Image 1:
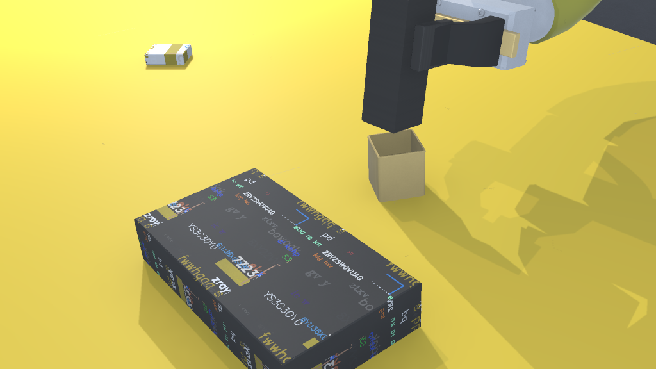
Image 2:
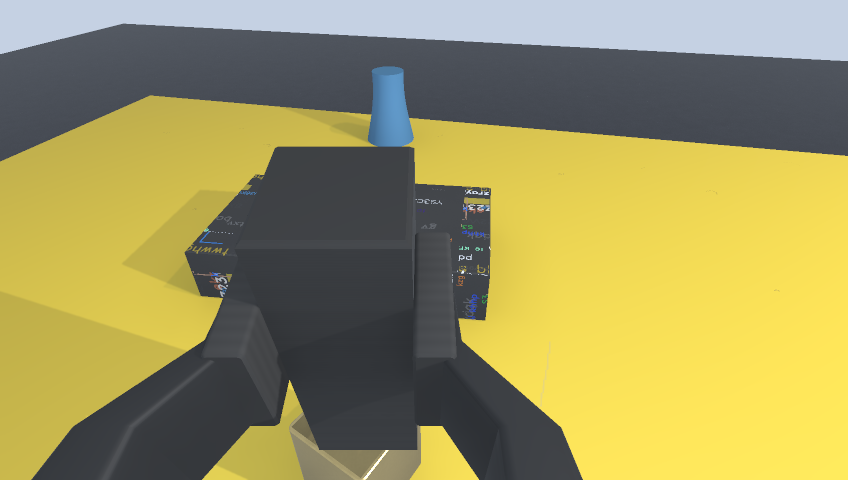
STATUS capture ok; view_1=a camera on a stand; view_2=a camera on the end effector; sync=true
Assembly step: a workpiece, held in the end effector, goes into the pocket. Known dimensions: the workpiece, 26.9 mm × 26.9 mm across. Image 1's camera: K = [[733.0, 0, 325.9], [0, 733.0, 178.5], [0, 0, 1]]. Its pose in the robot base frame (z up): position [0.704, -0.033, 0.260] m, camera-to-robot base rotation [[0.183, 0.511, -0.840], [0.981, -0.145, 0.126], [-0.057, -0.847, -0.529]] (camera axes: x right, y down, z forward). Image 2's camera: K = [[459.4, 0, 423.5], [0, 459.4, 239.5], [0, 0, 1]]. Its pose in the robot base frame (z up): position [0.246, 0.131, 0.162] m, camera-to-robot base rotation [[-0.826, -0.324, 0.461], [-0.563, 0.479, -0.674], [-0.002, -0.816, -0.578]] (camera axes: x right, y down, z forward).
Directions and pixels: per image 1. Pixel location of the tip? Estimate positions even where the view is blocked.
[391, 123]
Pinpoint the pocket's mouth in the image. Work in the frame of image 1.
[395, 142]
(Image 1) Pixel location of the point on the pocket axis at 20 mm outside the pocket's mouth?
[395, 114]
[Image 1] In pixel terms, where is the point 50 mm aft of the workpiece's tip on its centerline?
[399, 45]
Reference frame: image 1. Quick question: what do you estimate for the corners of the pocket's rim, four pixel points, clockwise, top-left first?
[369, 135], [411, 129], [424, 150], [379, 156]
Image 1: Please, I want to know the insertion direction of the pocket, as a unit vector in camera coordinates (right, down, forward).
[0.06, 0.85, 0.53]
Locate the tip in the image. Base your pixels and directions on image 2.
[372, 404]
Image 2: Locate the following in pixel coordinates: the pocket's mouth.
[355, 416]
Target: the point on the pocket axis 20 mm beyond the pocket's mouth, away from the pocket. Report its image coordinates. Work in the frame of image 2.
[349, 375]
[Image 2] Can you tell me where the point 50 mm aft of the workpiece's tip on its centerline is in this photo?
[354, 301]
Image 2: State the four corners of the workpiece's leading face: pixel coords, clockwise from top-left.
[336, 366], [415, 366], [413, 447], [323, 447]
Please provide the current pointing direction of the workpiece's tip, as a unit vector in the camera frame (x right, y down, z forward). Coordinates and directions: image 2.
[0.00, 0.71, 0.71]
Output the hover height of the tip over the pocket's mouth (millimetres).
10.5 mm
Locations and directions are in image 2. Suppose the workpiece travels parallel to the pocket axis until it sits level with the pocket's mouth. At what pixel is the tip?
[374, 425]
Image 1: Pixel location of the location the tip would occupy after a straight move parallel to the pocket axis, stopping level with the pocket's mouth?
[391, 137]
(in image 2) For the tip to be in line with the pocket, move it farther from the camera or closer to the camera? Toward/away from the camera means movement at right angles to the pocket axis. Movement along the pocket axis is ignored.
farther
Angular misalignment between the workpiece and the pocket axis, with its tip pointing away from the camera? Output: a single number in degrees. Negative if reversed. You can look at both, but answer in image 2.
10
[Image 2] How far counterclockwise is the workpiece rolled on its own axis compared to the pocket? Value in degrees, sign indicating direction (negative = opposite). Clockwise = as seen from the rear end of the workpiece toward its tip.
34
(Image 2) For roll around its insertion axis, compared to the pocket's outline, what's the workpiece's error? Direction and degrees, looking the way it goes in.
Counterclockwise 34°
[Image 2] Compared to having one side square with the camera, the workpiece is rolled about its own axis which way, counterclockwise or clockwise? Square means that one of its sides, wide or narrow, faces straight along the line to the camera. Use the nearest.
clockwise
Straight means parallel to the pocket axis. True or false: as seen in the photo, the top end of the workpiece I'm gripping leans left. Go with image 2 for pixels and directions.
True
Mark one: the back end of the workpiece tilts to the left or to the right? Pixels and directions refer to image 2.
left
